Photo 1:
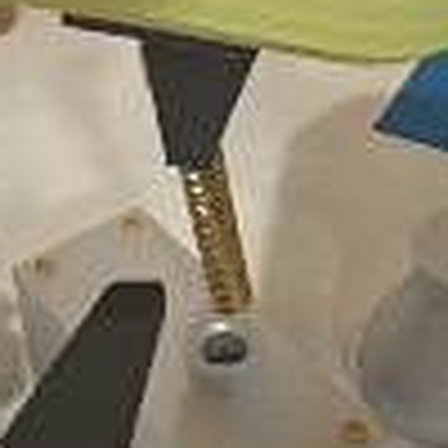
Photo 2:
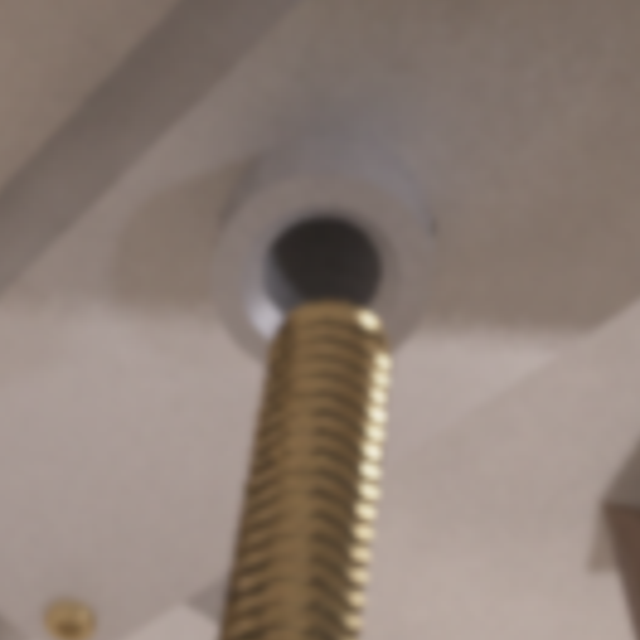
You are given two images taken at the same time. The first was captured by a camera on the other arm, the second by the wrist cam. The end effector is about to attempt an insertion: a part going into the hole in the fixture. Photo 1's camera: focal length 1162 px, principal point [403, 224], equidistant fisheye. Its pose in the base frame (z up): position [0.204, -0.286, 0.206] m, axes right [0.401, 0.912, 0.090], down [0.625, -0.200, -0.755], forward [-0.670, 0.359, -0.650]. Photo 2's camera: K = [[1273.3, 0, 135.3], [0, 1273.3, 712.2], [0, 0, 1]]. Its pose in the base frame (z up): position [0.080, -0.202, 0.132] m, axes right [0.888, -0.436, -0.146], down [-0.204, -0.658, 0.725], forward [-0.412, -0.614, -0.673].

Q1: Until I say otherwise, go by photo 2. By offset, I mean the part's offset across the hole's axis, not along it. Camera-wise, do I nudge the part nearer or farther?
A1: farther
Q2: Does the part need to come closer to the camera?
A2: No.
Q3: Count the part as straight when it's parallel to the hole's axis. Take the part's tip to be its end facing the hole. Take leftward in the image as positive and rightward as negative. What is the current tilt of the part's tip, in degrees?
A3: -2°
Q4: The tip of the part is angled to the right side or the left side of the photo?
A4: It is angled to the right side.
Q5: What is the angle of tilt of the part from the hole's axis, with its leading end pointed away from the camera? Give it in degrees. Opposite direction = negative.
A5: -9
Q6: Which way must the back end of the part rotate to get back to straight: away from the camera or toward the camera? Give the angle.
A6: Toward the camera, 9°
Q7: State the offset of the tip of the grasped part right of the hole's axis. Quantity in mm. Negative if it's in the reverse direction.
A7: 1.1
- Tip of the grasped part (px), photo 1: [232, 304]
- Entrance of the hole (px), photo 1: [224, 343]
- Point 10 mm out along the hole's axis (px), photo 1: [223, 305]
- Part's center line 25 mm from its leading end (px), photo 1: [207, 193]
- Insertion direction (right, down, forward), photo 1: [-0.09, 0.75, 0.65]
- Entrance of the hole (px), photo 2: [320, 283]
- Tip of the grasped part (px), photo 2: [330, 347]
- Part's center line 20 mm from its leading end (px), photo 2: [296, 586]
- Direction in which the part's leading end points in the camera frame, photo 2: [0.18, -0.82, 0.54]
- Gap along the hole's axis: 11.7 mm
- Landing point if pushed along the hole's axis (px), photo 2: [337, 260]
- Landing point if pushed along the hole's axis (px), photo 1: [233, 348]
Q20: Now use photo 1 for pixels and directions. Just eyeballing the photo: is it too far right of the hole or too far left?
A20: It's too far right.
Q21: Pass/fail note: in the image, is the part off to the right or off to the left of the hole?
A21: Off to the right
